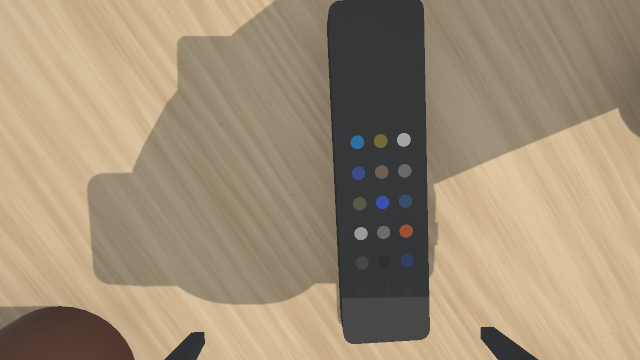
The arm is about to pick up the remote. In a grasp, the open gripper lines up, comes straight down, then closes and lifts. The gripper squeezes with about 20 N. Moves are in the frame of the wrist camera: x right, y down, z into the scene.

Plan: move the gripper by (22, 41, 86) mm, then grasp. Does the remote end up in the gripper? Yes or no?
No
